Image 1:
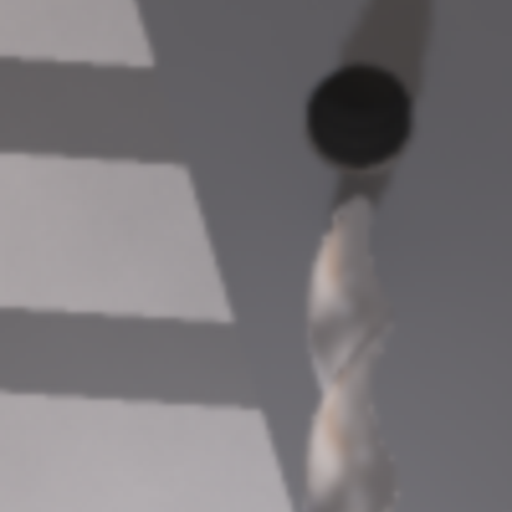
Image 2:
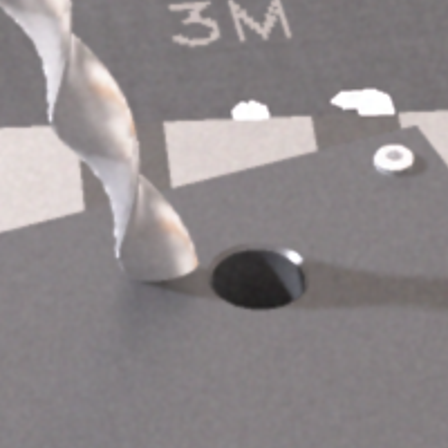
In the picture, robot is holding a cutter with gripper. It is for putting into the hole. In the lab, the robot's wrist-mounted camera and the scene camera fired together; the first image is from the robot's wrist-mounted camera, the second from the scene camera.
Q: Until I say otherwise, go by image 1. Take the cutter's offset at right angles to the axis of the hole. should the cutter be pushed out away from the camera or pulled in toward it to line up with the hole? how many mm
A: pulled in toward the camera, 10.3 mm
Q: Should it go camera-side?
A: Yes.
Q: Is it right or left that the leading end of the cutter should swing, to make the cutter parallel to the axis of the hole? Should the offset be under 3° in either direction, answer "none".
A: none
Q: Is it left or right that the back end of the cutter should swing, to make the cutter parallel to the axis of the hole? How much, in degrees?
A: Left, 1°
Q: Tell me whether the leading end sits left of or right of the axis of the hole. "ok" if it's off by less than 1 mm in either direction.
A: ok
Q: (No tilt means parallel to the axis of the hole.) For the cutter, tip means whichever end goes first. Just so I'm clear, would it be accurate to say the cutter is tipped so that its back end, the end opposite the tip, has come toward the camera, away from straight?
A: No
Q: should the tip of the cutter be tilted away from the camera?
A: yes
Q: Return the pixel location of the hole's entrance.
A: (359, 119)
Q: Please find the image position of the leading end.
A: (349, 227)
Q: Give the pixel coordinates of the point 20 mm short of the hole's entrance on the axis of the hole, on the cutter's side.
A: (358, 188)
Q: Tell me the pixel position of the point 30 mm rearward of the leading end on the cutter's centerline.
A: (351, 459)
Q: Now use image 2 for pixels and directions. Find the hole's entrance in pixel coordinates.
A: (258, 276)
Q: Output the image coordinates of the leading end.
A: (162, 268)
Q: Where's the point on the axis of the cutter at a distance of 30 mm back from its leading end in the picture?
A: (65, 67)
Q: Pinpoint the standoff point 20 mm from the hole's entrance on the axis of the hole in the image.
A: (265, 129)
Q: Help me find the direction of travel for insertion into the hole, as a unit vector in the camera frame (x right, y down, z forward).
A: [0.01, 0.71, 0.70]
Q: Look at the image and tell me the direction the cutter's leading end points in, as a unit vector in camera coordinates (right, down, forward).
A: [0.35, 0.63, 0.70]
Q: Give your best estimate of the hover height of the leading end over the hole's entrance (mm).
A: 1.5 mm
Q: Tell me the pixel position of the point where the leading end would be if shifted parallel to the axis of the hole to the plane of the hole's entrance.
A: (162, 278)
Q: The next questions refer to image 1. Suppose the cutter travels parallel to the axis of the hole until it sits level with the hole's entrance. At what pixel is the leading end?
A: (349, 222)
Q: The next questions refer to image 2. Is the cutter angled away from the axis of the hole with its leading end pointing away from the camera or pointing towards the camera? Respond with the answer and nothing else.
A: Away
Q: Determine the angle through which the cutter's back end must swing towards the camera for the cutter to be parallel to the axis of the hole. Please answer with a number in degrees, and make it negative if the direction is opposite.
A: -5
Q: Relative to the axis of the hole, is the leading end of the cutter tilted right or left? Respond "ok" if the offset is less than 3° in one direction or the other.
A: Right
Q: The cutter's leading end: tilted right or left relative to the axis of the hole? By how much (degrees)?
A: Right, 20°
